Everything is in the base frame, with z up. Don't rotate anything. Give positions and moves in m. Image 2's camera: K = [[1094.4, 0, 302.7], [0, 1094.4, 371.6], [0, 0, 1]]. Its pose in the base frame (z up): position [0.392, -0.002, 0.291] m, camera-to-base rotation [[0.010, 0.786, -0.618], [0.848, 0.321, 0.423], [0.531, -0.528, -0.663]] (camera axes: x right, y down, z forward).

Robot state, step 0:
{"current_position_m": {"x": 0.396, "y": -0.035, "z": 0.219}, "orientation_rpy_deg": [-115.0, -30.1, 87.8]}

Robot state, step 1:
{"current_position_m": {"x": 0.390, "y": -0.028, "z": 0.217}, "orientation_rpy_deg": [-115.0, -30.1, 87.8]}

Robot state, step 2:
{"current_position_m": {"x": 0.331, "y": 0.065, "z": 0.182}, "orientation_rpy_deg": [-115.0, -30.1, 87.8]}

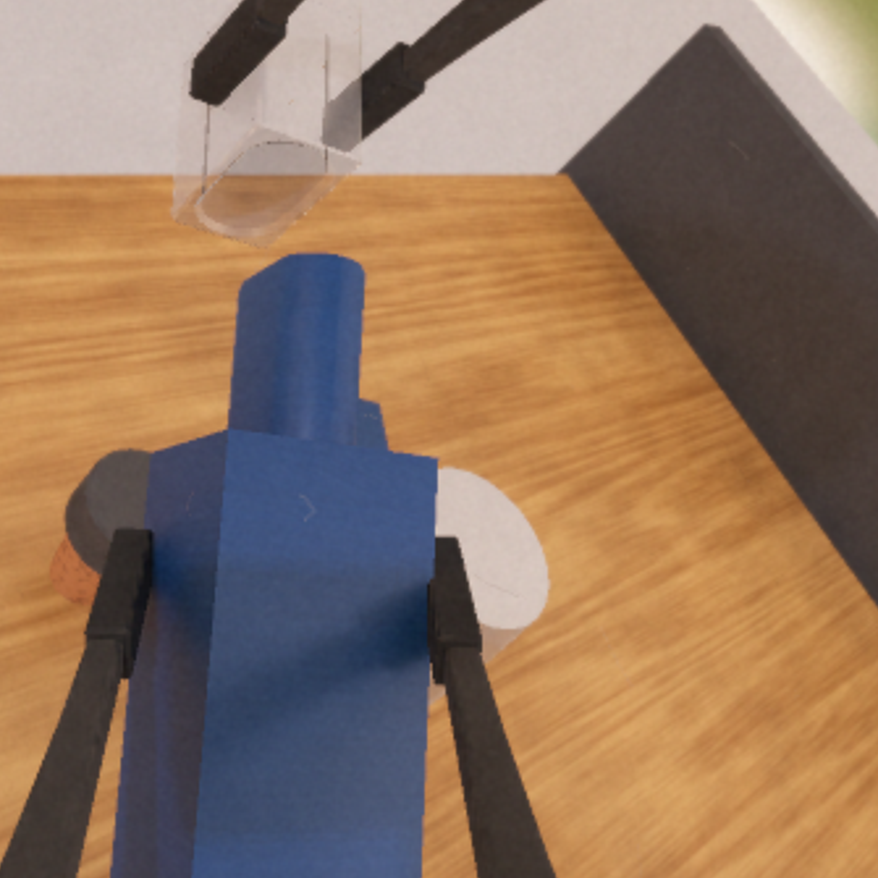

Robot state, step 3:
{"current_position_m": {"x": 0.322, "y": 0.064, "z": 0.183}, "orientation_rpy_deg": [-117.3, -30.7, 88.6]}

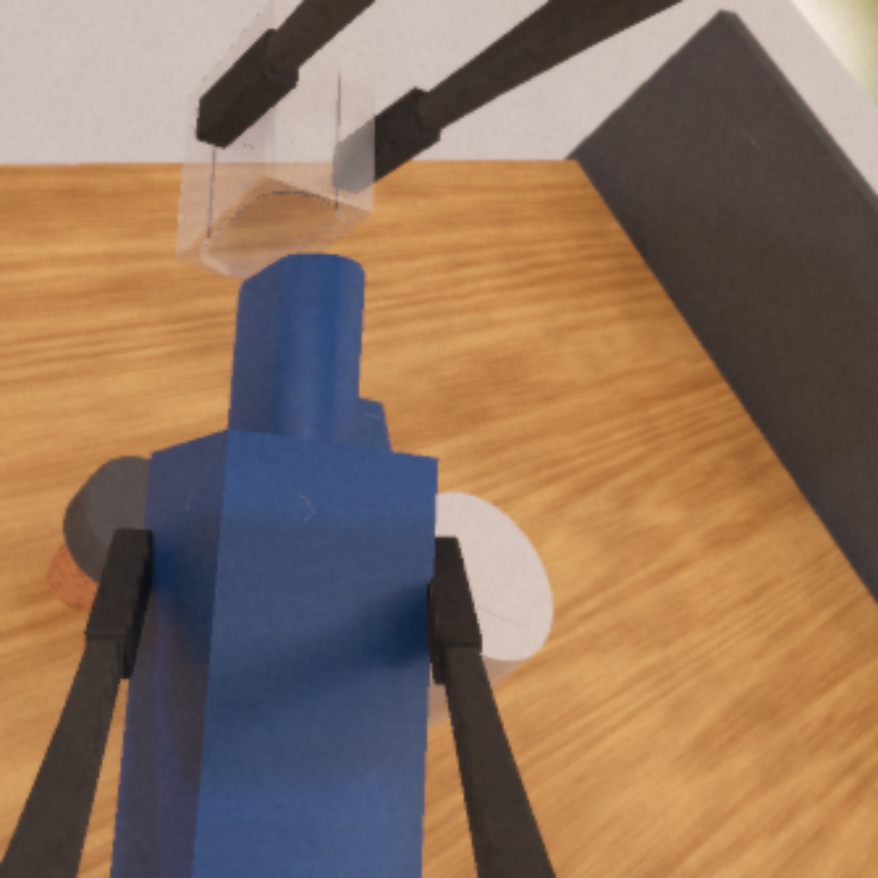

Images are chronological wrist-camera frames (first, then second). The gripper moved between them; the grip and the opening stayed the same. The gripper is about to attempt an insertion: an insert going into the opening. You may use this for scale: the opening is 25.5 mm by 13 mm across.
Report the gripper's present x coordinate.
0.322 m
